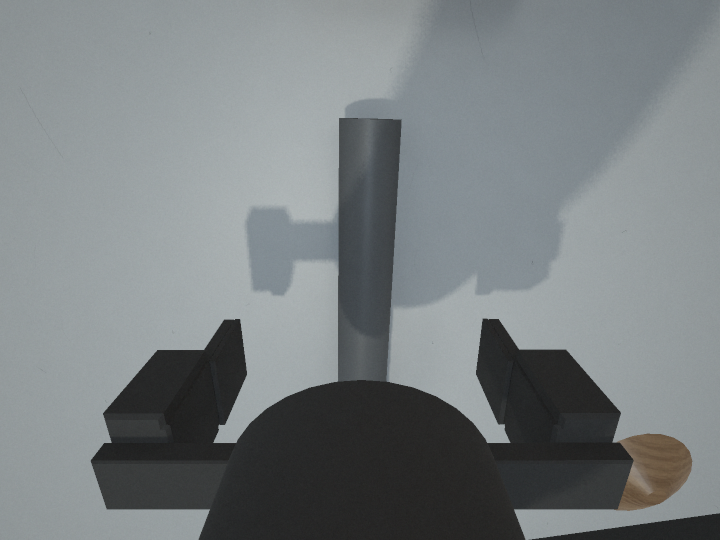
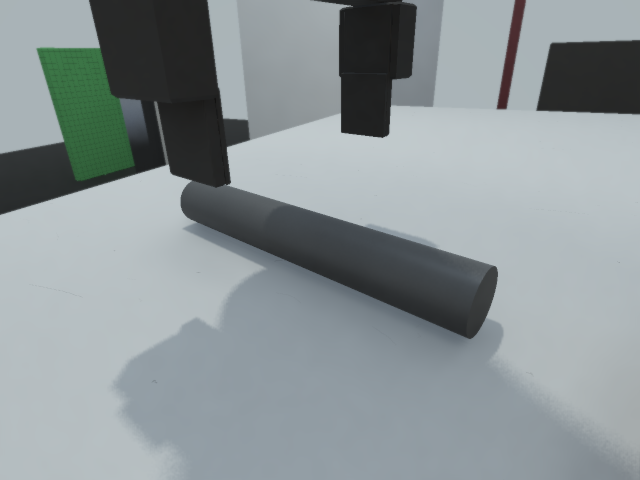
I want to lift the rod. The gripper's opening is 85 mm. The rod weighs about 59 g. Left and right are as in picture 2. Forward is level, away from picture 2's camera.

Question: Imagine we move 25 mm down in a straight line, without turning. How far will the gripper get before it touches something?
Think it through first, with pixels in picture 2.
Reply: Path of the gripper's tip: (299, 152) to (301, 213)
Height above the table: 47 mm to 22 mm
Nothing is in the way.
Answer: All the way
